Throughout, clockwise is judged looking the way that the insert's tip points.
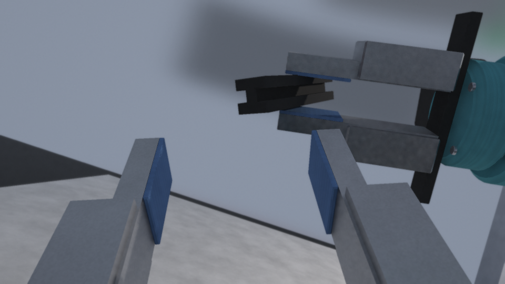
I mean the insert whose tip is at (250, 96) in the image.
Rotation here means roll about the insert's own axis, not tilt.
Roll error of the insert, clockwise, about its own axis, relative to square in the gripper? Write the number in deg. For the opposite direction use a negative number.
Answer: 16
